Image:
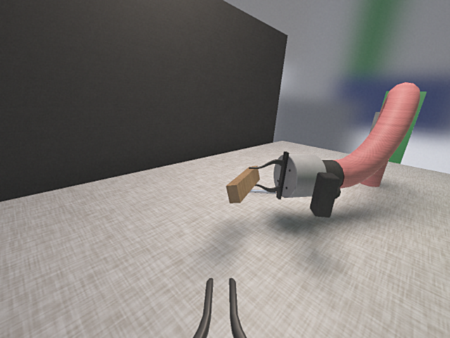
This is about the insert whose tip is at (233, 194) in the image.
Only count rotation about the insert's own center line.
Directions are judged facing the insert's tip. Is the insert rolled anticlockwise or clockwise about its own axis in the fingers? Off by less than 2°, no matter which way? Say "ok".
Anticlockwise

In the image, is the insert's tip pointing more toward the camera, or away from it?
Toward
